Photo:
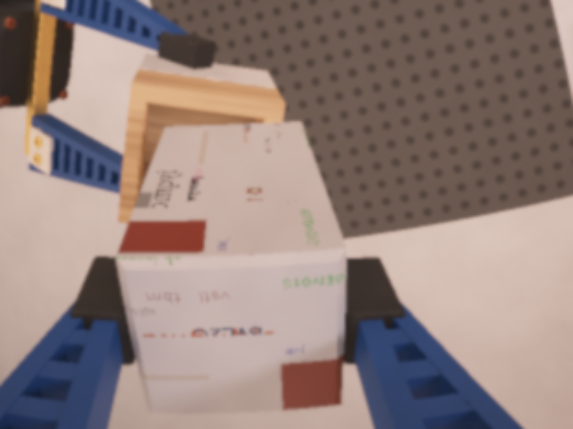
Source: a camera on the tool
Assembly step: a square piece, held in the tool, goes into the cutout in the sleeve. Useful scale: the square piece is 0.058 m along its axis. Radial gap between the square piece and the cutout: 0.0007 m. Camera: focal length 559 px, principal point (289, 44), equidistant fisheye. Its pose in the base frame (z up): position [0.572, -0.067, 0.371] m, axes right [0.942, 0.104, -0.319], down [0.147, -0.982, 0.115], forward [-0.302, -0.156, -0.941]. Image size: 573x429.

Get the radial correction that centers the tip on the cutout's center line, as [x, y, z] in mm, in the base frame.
[-7.6, -6.1, 4.0]
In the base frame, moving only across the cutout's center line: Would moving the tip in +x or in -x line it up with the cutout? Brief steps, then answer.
Move right ≈ -9.3 mm, along [0.88, 0.14, -0.46]
Move away from the camera ≈ 4.9 mm, along [0.12, -0.99, -0.07]
x: -9.3 × 0.88 + 4.9 × 0.12 = -7.6 mm
Answer: -x
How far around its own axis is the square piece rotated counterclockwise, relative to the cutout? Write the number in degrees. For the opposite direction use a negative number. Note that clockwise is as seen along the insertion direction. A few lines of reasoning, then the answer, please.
Across its tip, its midline runs from (176, 186) to (296, 181)
Matched to the cutout, that would run from (176, 175) to (295, 192)
So it's rolled about 12° counterclockwise
Answer: 12
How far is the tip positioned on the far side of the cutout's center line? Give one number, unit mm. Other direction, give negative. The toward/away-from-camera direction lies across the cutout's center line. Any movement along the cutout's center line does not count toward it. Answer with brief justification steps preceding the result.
Tip at (236, 184), cutout at (198, 166)
Gap along the axis ≈ 24.9 mm
Pushed straight in, it lands at (230, 147)
Its miss has a component of 16.2 px towards the camera
Scale that way ≈ 3.33 px/mm
Offset = 16.2 / 3.33 = 4.9 mm
Answer: -4.9
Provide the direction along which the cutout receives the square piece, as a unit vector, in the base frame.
[-0.47, 0.00, -0.88]
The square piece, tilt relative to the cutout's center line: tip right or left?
Right
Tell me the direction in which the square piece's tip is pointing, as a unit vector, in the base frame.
[-0.40, 0.01, -0.91]
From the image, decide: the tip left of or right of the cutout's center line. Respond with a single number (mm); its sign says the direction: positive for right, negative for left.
9.3
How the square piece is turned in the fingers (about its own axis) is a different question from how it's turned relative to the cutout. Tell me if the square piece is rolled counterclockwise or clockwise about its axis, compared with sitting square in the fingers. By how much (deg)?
3° counterclockwise
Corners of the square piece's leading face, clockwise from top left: (171, 130), (295, 125), (297, 233), (182, 238)
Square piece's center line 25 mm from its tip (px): (236, 236)
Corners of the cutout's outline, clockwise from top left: (147, 103), (264, 119), (246, 222), (136, 209)
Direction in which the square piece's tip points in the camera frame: [-0.09, -0.17, 0.98]
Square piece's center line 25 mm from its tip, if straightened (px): (245, 236)
